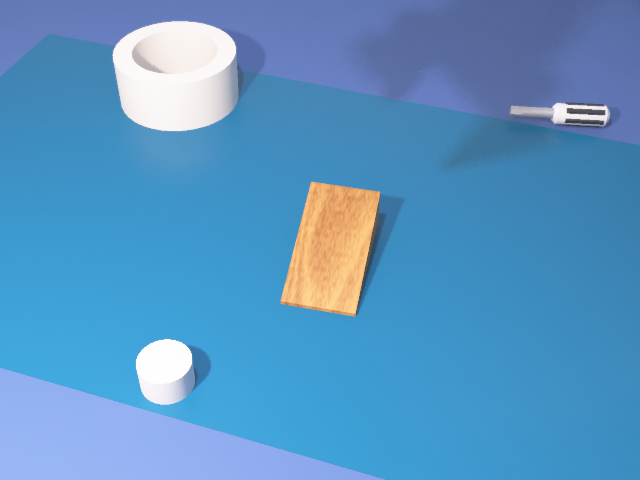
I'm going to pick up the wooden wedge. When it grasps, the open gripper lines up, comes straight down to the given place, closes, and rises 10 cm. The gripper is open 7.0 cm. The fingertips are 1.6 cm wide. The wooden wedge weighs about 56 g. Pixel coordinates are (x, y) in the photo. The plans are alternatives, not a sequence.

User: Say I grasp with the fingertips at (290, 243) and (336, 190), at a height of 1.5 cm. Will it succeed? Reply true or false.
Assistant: false

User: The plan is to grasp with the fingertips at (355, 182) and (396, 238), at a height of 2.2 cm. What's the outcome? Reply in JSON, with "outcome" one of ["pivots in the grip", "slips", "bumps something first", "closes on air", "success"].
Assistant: {"outcome": "slips"}
